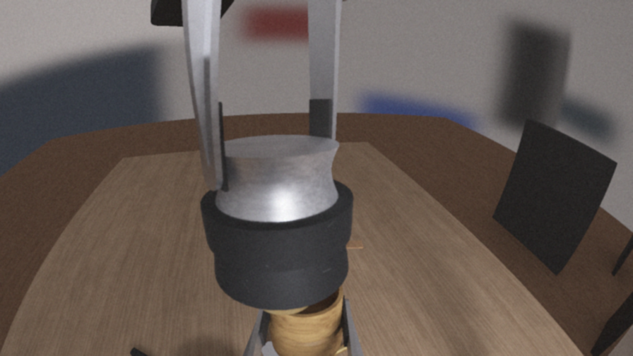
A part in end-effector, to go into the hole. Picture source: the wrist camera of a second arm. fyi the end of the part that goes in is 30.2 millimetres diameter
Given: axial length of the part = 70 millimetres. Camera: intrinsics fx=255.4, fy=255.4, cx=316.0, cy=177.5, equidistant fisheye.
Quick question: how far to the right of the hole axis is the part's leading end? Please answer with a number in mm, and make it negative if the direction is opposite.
-10

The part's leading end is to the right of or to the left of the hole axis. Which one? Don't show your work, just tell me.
Left
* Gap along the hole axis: 3 mm
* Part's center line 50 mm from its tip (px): [276, 194]
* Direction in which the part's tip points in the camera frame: [0.00, 0.95, 0.30]

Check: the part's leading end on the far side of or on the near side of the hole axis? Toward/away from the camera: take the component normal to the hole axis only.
Near side
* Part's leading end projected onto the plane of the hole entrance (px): [284, 298]
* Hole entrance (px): [304, 289]
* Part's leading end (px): [284, 293]
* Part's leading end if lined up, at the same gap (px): [304, 284]
